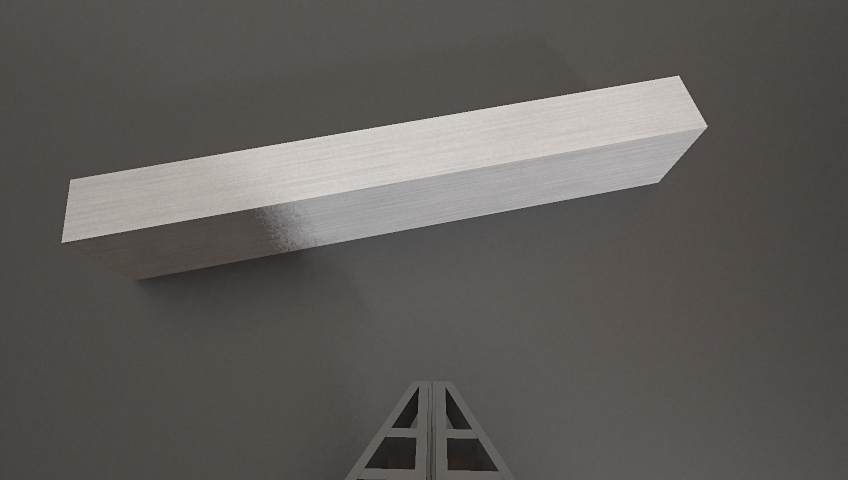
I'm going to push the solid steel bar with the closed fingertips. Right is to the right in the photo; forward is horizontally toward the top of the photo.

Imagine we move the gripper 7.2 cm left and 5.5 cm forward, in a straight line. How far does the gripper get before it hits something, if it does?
About 6.4 cm
